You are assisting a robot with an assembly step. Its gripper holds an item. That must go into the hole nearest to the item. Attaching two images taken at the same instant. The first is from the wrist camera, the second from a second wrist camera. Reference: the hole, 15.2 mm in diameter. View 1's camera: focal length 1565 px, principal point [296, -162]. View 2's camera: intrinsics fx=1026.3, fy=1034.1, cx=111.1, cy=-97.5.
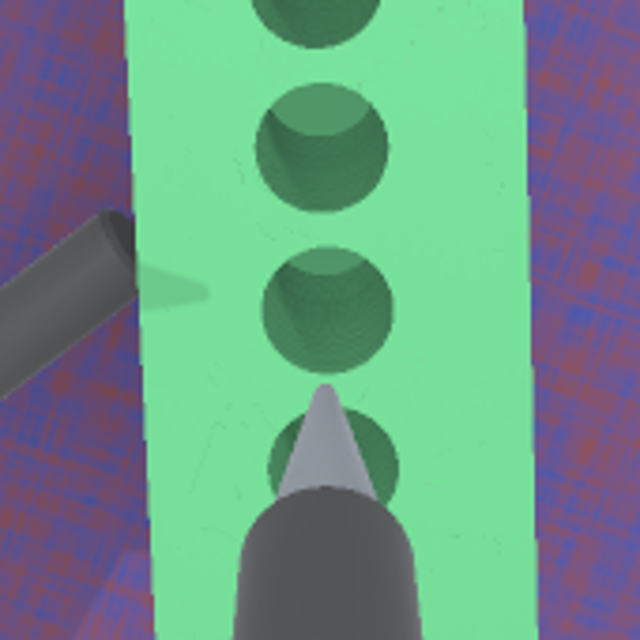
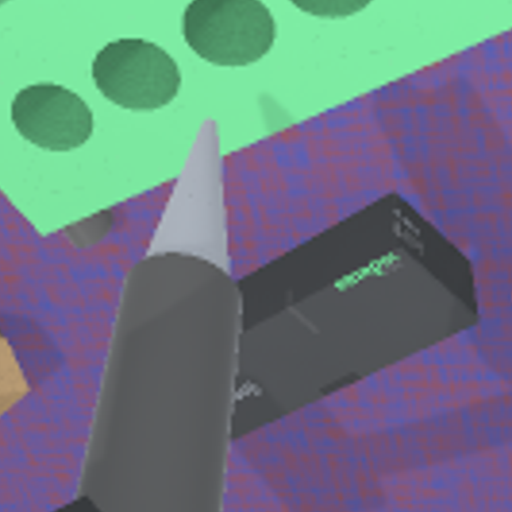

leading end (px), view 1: [325, 394]
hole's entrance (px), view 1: [327, 310]
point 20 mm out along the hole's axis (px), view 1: [330, 390]
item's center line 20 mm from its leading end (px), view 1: [326, 500]
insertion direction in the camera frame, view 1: [0.01, -0.11, 0.99]
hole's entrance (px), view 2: [228, 28]
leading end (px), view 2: [209, 125]
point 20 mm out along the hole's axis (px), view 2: [215, 107]
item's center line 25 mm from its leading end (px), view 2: [188, 260]
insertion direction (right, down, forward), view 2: [0.19, -0.47, 0.86]
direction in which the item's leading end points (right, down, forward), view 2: [0.19, -0.47, 0.86]
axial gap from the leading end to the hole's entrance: 23 mm
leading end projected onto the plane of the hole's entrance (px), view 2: [225, 33]
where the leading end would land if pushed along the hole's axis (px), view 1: [323, 302]
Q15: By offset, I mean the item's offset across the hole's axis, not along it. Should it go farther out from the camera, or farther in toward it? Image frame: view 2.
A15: Farther in toward the camera, 1 mm.
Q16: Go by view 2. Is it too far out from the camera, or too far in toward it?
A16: Too far out from the camera, 1 mm.
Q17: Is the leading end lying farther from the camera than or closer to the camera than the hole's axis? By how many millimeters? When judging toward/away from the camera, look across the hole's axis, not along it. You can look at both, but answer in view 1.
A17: 1 mm closer
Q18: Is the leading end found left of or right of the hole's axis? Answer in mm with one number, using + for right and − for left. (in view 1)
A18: -1
